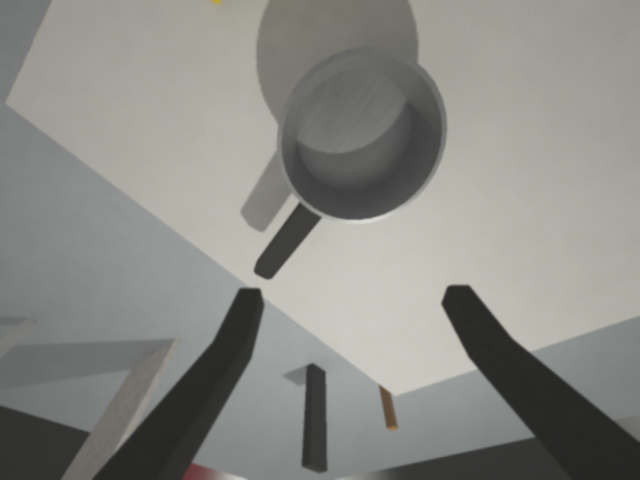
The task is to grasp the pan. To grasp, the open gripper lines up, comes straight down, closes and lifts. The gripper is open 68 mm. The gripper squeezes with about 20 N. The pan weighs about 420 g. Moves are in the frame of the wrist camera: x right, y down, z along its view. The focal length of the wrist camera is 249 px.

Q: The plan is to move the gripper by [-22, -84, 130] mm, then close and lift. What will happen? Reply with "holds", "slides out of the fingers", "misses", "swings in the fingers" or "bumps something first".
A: swings in the fingers

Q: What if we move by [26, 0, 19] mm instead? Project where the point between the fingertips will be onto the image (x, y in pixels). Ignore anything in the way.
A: [404, 287]

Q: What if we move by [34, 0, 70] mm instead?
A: [390, 272]

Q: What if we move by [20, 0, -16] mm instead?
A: [424, 308]

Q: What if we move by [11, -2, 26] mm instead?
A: [368, 281]

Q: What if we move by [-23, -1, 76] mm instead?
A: [305, 269]

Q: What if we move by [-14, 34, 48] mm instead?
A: [317, 338]

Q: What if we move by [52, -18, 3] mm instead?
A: [486, 249]

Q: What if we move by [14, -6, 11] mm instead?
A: [381, 277]
